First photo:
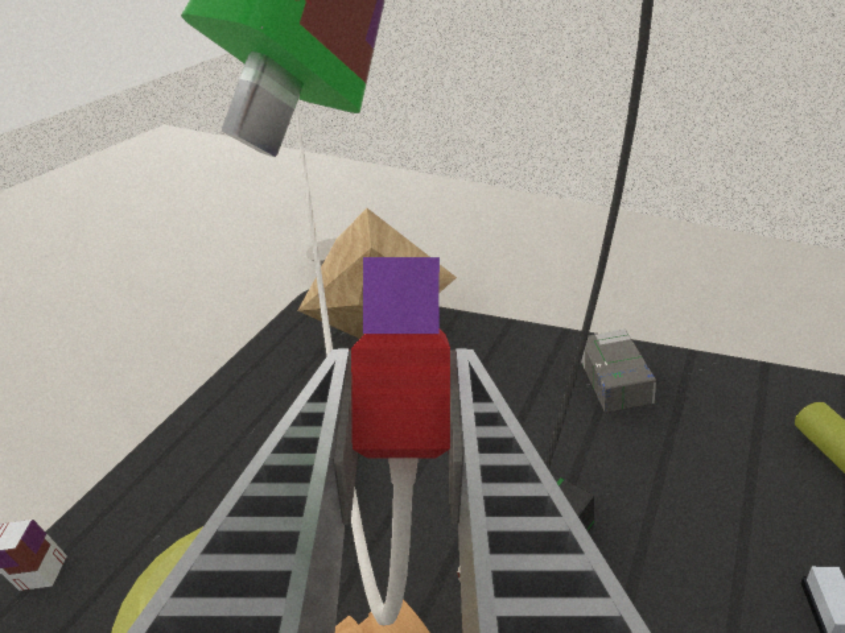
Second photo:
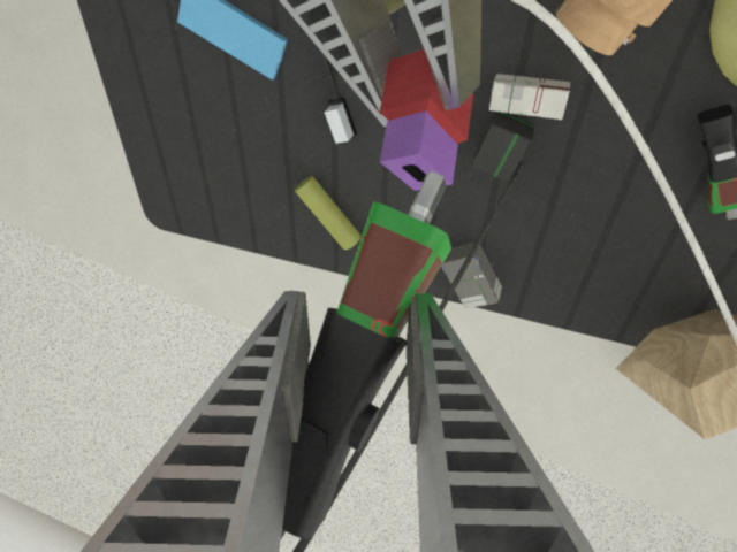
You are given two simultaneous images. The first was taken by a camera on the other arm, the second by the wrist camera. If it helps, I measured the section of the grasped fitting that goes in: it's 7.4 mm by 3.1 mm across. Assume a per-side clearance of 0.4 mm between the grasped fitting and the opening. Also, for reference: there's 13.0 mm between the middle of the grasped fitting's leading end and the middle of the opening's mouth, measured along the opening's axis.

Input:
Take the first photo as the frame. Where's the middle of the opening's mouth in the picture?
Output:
(402, 258)
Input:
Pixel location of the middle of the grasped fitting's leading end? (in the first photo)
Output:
(249, 144)
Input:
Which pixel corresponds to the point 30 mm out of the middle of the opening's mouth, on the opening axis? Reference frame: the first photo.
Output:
(402, 50)
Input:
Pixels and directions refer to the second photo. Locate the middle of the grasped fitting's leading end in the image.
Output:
(437, 178)
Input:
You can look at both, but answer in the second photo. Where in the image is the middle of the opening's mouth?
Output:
(416, 173)
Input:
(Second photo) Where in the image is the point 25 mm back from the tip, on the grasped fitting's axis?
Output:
(377, 306)
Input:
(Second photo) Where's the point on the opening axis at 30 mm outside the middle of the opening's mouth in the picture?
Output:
(397, 299)
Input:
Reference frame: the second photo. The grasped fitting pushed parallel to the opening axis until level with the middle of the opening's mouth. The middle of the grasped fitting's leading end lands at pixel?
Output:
(446, 114)
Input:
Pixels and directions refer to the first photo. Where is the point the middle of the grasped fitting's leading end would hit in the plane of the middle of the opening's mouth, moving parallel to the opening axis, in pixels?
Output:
(251, 255)
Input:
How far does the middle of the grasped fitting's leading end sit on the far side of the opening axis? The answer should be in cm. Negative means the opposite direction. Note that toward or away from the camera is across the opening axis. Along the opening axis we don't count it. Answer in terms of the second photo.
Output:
-2.44
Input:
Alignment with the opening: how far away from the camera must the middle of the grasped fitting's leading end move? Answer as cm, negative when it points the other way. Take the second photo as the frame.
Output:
2.44
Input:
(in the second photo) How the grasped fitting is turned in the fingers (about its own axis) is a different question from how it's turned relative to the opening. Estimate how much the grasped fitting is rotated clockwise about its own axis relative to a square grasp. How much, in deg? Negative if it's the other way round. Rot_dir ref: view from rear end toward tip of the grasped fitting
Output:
-11.8
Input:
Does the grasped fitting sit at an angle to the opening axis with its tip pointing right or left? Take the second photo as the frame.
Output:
right
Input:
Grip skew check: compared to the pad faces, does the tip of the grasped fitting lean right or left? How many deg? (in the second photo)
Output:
23.9° right
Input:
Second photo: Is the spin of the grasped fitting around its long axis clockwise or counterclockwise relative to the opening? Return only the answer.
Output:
clockwise
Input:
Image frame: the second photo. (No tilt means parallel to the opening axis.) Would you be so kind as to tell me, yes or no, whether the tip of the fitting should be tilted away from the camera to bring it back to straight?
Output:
Yes
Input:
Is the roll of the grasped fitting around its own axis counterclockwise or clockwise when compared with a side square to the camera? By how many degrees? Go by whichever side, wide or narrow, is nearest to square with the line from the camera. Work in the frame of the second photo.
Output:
10.4° counterclockwise
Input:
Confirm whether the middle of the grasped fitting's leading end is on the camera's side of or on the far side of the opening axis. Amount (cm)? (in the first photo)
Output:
1.49 cm to the camera's side
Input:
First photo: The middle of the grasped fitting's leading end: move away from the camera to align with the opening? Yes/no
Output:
yes
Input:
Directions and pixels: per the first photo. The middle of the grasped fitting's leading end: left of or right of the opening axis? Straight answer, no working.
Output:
left
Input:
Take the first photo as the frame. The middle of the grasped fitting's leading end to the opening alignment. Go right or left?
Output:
right
